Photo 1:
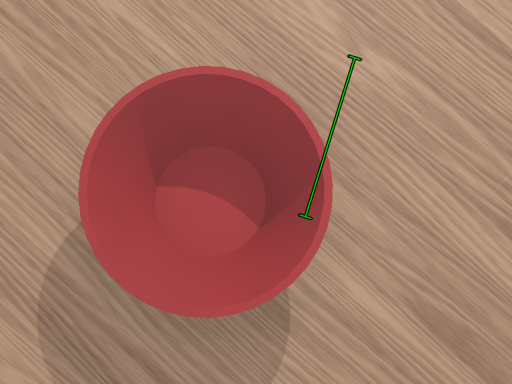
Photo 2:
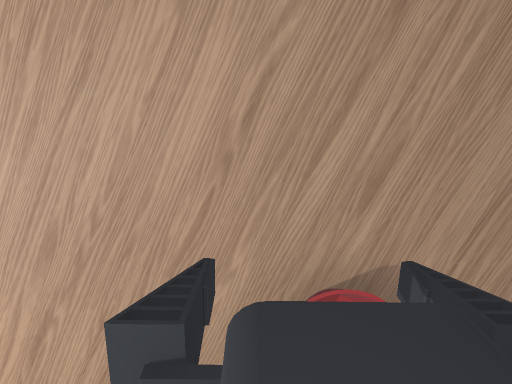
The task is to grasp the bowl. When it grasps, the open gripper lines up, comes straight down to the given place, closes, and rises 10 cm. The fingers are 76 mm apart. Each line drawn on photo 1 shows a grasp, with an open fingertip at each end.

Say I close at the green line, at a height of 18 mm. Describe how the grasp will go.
A finger hits the bowl on the way in.
